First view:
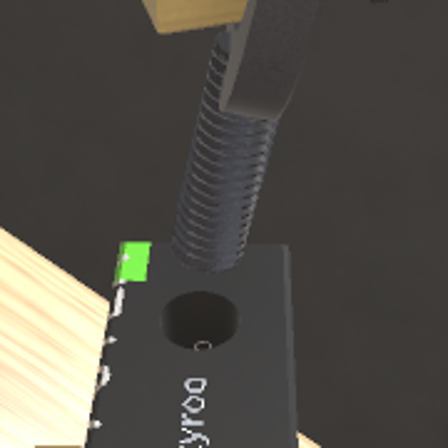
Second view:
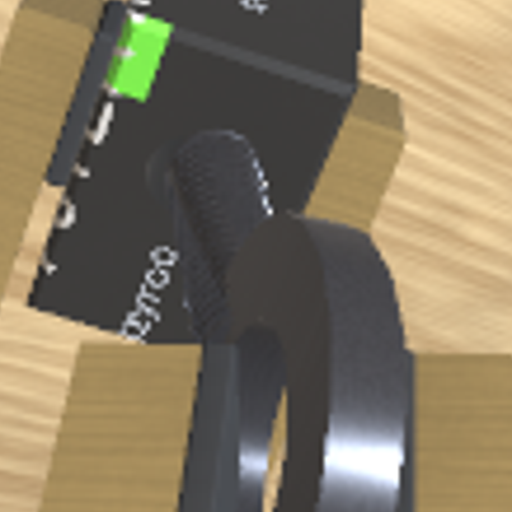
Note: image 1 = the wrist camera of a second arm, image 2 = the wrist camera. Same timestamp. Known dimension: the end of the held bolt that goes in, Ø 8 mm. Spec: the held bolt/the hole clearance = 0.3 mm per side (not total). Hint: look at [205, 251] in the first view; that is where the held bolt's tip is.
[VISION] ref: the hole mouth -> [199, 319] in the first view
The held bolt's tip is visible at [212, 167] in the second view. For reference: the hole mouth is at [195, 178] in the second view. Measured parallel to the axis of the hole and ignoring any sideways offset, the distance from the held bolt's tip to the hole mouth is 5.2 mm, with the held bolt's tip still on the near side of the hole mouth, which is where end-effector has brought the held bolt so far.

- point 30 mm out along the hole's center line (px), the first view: [192, 74]
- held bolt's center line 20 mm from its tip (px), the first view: [245, 88]
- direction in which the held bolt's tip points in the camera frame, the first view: [-0.21, 0.81, 0.54]
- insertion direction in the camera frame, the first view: [0.00, 0.79, 0.62]
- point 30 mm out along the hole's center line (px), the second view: [145, 418]
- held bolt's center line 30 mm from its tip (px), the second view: [264, 412]
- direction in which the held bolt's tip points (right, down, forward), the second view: [-0.19, -0.41, 0.89]
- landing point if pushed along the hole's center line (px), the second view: [219, 133]
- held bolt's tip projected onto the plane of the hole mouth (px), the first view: [206, 286]

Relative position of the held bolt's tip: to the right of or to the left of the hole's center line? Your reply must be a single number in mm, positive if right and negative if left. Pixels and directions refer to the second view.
1.2

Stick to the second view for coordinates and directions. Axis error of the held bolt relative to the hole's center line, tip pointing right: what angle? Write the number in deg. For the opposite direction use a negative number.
-12

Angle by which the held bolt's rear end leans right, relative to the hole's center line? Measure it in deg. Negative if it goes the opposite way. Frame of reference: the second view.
12

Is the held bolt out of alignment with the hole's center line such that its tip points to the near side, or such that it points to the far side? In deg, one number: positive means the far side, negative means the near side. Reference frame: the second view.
3

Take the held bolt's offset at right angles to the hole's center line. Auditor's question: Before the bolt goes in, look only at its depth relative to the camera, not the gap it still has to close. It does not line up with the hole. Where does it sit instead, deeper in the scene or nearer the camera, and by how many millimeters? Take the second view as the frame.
Nearer the camera, 4.9 mm

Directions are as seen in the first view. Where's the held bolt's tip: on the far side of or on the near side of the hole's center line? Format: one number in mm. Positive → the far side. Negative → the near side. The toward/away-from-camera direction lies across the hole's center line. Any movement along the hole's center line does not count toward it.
5.0

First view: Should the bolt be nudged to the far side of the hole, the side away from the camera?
No

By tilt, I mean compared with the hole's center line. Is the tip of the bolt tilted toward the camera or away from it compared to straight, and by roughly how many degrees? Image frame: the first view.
Toward the camera, 4°

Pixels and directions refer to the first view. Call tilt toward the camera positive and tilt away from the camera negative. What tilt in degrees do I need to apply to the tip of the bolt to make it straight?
-4°
